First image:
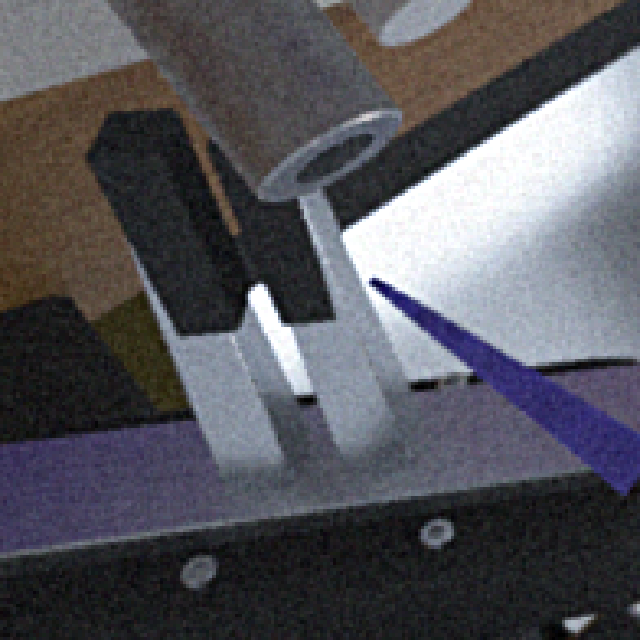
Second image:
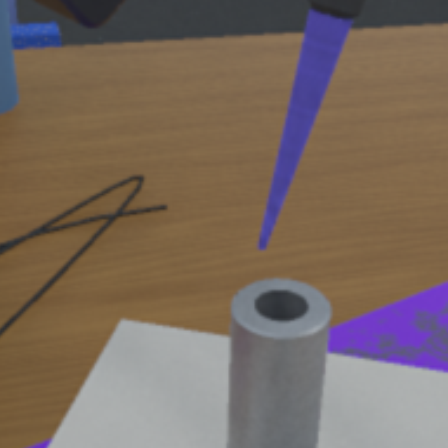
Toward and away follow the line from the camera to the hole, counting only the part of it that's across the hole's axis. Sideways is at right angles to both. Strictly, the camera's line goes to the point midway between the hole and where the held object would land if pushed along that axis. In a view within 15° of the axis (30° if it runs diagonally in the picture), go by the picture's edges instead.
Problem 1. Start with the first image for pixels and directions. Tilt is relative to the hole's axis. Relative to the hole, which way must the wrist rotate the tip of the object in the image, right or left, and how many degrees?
Right, 15.6 degrees
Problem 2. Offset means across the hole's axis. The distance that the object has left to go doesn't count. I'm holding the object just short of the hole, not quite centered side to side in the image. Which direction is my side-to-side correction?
Rightward.
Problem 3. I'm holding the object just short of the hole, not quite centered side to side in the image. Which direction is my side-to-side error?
Leftward.
